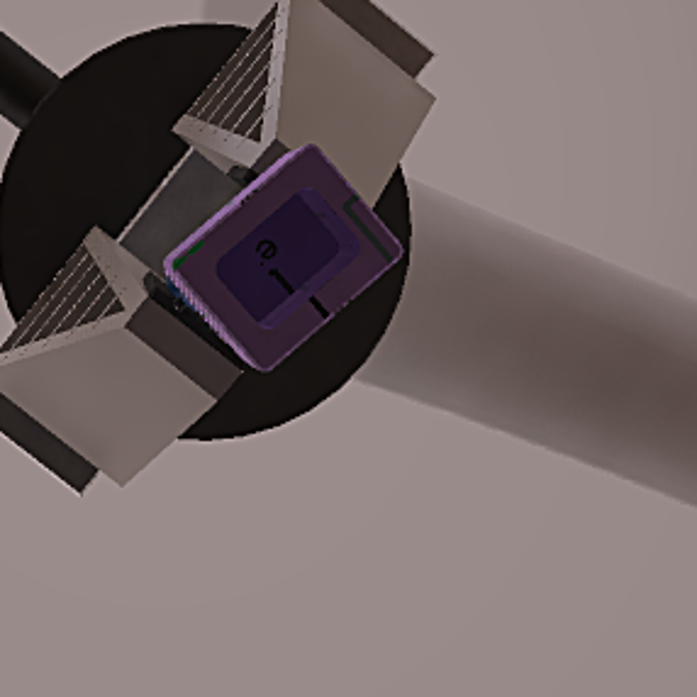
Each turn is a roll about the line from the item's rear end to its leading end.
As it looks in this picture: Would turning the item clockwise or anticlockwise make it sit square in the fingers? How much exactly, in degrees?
Anticlockwise, 11°

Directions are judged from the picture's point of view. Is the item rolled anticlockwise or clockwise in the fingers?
Clockwise
